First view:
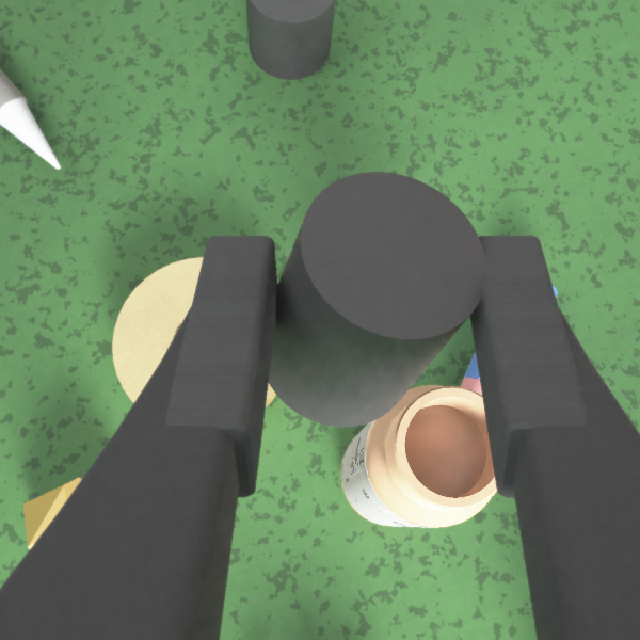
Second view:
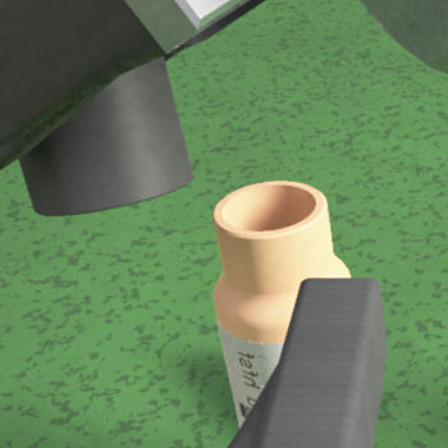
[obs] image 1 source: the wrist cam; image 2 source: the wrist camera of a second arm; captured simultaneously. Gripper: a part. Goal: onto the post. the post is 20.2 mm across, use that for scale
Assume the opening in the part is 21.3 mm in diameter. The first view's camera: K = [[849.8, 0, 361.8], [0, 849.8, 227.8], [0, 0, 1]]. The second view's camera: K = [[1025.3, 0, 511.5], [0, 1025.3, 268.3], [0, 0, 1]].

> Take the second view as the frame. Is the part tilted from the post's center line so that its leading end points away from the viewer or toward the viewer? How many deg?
Toward, 17°
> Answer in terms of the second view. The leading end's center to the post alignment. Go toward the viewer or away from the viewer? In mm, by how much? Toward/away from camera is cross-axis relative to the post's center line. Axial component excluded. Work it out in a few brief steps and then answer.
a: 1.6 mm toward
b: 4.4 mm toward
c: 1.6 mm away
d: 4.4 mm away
The second view: leading end at (116, 194), post at (269, 207)
The first view: leading end at (336, 351), post at (453, 446)
Let g be the gap along the axis, d the offset away from the second view's camera, and s the offset to the right in the second view
s ≈ -24.2 mm
In the second view it looks 5.7 mm out along the axis: 0.87 g + 0.49 d + 0.04 s = 5.7
In the first view it looks -11.3 mm out along the axis: 0.21 g + 0.9 d + 0.39 s = -11.3
Solving: g = 10.2 mm, d = -4.4 mm
=> d
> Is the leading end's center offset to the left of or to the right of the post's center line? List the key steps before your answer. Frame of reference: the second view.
Leading end at (116, 194), post at (269, 207)
Gap along the axis ≈ 10.0 mm
Pushed straight on, it lands at (129, 245)
Its miss has a component of 145.0 px to the left
Scale that way ≈ 5.98 px/mm
Offset = 145.0 / 5.98 = 24.2 mm
=> Left
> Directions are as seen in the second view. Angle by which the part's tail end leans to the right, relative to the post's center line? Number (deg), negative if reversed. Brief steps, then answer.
Leading end at (116, 194)
10 mm back along its center line: (99, 134)
If it were straight, that would be at (101, 138)
The difference has a component of 2.6 px to the left
At about 6.67 px/mm, that's 2.6 / 6.67 = 0.4 mm
Its tail end leans asin(0.4 / 10) = 2° that way, so its leading end points to the right
=> -2
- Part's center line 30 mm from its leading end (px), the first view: (392, 256)
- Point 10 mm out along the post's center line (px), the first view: (466, 440)
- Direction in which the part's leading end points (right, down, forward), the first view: [-0.27, 0.53, 0.80]
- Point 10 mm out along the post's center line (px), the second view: (261, 157)
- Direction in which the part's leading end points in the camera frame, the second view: [0.15, 0.94, 0.31]
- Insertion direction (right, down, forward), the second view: [0.01, 0.83, 0.55]
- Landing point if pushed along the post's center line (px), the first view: (332, 362)
